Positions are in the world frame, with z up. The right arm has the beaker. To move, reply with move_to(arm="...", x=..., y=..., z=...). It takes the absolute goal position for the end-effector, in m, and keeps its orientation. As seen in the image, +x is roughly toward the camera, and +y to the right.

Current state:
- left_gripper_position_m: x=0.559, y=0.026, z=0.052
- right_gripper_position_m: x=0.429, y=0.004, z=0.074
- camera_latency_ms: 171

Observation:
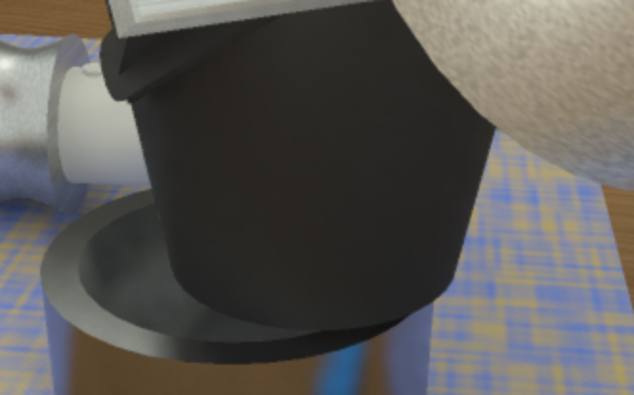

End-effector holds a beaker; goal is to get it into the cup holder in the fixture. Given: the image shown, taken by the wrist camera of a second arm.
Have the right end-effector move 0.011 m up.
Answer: move_to(arm="right", x=0.429, y=0.004, z=0.085)
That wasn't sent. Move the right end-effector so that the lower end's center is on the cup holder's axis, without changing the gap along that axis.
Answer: move_to(arm="right", x=0.427, y=-0.009, z=0.074)
